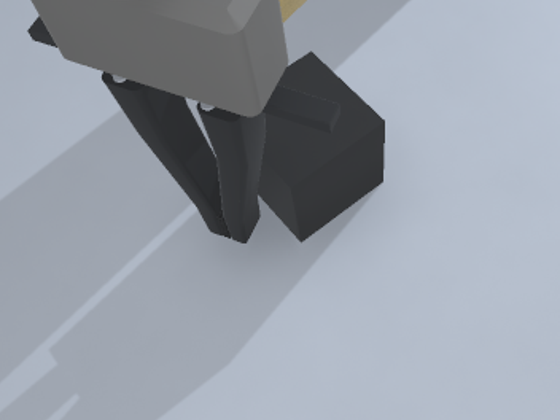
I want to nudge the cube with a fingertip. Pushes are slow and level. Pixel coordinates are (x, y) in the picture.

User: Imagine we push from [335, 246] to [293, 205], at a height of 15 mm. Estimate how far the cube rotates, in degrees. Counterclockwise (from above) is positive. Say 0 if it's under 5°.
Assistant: -31
